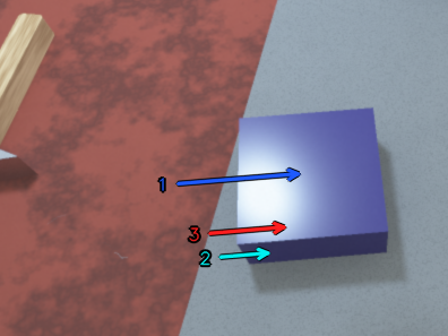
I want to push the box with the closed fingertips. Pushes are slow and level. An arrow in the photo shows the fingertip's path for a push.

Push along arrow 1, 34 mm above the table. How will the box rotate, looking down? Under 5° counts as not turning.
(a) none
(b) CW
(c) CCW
a
